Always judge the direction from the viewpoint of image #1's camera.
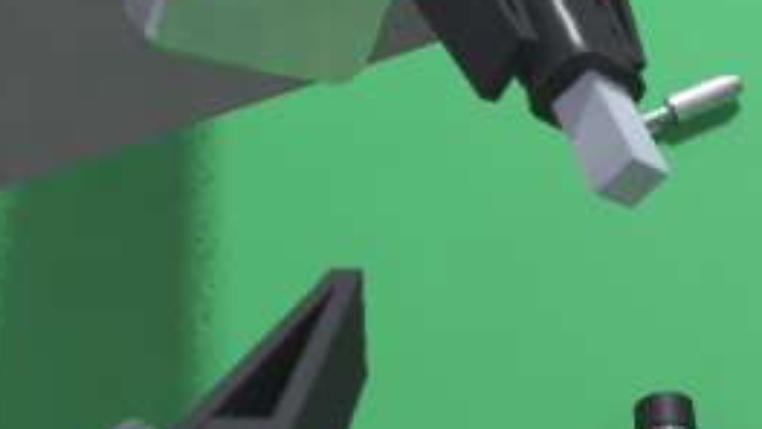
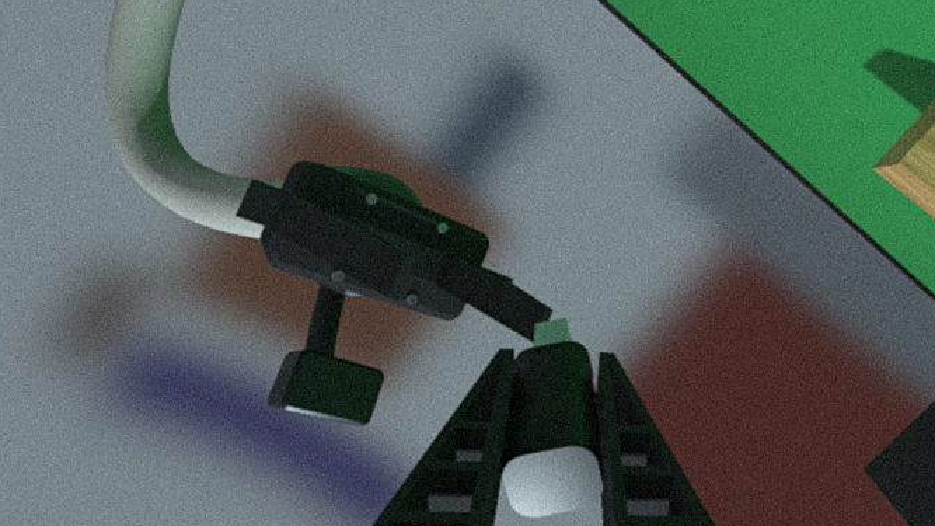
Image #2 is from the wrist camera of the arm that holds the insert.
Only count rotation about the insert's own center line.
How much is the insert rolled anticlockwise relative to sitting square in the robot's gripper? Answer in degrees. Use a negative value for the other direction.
-14

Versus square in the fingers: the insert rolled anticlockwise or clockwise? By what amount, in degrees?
Clockwise, 14°
